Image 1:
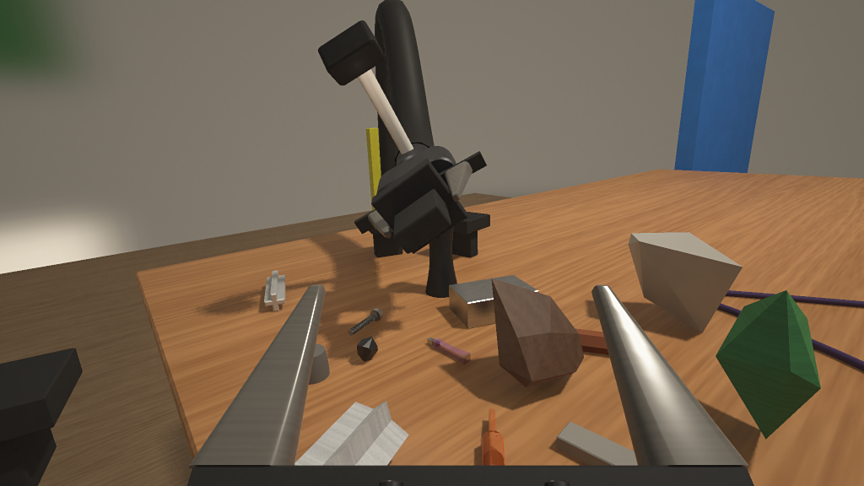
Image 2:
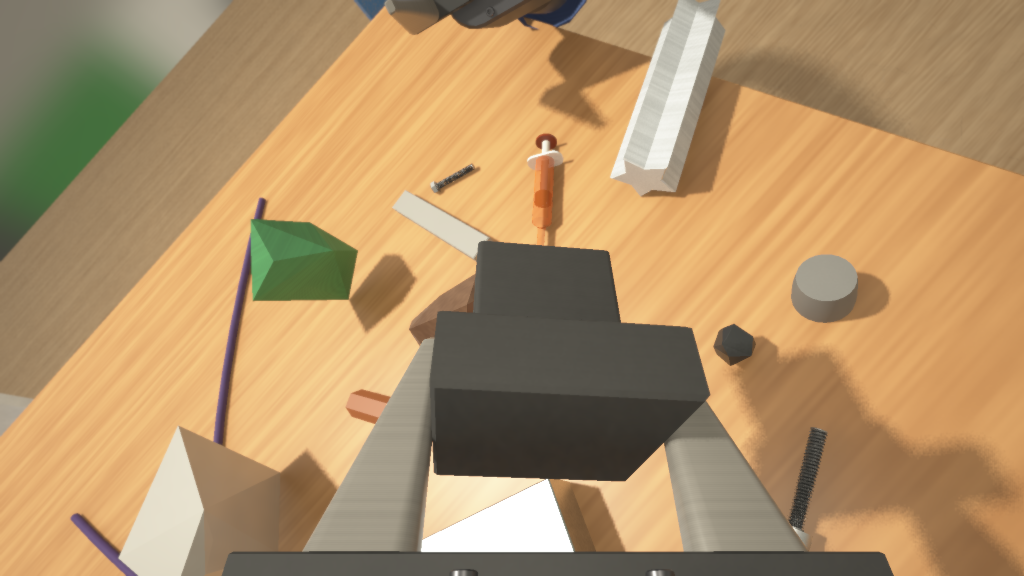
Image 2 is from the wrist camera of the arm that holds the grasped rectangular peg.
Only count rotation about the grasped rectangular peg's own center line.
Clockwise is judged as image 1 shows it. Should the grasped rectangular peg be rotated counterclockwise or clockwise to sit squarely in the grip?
clockwise
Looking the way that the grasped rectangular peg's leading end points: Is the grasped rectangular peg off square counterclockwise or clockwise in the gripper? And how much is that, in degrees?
7° clockwise
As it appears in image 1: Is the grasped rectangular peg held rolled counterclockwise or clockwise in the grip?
counterclockwise
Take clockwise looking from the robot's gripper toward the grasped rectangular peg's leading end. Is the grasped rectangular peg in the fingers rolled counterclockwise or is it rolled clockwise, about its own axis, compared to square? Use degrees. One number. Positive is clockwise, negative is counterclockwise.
7
